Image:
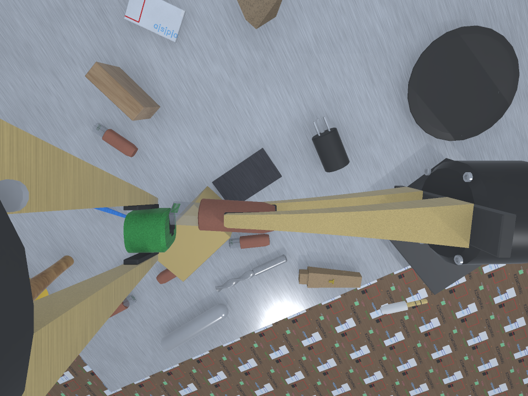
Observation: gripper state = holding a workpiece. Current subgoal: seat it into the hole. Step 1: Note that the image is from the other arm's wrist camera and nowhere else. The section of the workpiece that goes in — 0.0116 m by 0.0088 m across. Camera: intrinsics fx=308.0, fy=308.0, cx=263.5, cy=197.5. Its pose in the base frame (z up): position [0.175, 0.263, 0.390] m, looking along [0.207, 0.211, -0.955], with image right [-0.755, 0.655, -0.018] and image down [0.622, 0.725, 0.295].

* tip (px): x=171, y=212
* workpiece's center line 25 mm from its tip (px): x=219, y=215
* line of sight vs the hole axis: 76.7°
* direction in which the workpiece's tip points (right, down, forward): [-1.00, -0.06, -0.05]
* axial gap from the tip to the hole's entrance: 1 mm
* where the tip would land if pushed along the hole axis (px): x=170, y=212
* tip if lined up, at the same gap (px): x=173, y=224

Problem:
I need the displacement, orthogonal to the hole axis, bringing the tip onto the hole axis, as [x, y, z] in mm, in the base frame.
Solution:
[4.8, 5.4, -0.7]

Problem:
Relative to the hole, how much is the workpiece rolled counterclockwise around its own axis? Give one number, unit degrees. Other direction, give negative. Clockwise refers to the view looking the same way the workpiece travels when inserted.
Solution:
25.7

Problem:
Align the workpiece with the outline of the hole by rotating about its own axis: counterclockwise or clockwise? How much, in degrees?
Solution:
clockwise, 25.7°

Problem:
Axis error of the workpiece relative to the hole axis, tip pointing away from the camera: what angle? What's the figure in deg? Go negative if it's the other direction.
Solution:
0.2

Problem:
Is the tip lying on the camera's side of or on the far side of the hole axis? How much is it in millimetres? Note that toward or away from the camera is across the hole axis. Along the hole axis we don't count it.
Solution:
Can't tell exactly from this view: probably between 5 mm to the camera's side and 5 mm to the far side. I'd look again from closer, or from another side.

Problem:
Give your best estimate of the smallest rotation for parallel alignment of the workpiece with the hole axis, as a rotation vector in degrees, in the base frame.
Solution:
[-1, -1, 4]

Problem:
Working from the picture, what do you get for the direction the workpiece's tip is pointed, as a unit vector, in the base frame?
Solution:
[0.71, -0.71, 0.05]
